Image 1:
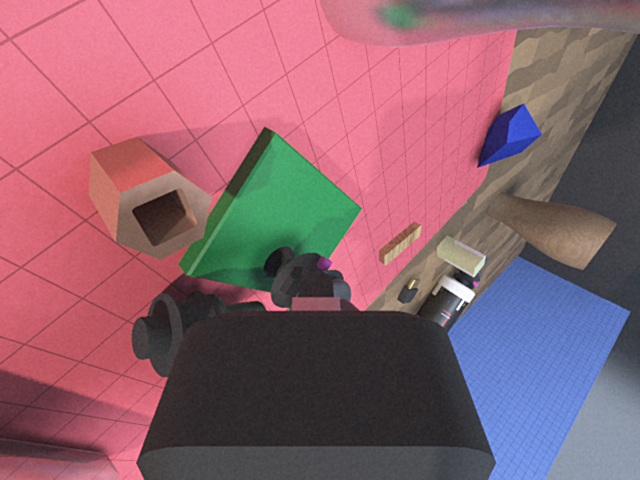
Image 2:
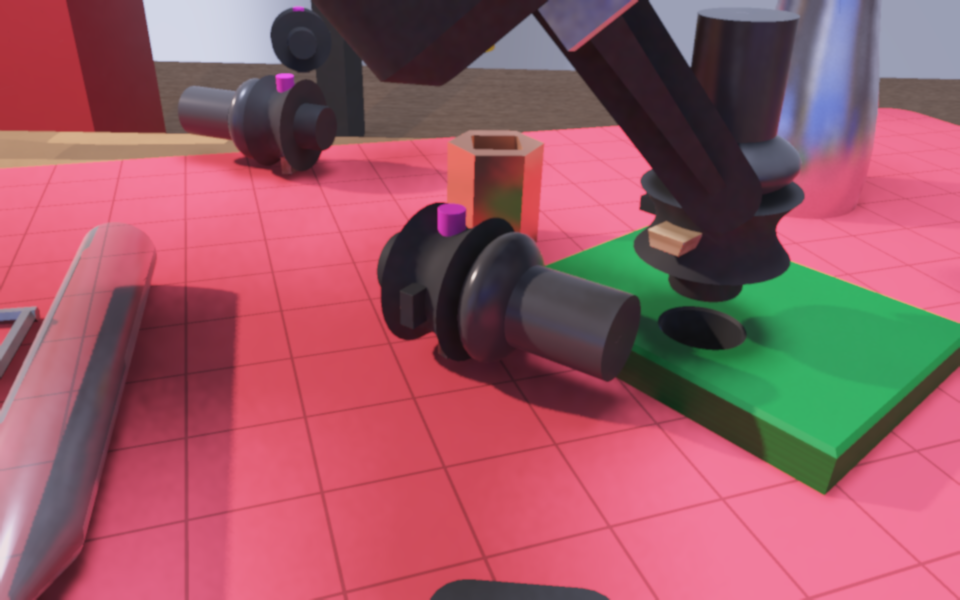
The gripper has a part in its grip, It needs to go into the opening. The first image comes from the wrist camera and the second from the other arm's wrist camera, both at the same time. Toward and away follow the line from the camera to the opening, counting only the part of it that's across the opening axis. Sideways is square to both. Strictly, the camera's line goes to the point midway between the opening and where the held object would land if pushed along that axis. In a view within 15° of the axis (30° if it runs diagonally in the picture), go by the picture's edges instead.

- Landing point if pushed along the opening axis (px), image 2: (697, 323)
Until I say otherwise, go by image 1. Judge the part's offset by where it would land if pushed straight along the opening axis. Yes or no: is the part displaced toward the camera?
Yes
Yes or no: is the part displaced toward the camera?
Yes
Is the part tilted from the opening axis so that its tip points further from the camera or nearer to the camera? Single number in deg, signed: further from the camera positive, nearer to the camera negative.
1
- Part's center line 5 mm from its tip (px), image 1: (295, 276)
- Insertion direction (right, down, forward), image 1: [-0.65, -0.48, 0.59]
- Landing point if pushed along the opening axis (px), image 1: (277, 260)
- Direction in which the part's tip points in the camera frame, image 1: [-0.63, -0.49, 0.60]
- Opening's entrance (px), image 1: (279, 262)
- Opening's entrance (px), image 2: (701, 327)
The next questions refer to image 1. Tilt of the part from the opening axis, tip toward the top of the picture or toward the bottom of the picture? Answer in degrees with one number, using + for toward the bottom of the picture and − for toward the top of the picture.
-2
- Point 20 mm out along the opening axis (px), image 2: (718, 241)
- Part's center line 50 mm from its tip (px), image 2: (744, 34)
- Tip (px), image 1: (288, 270)
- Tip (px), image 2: (704, 285)
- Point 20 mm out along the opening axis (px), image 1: (304, 285)
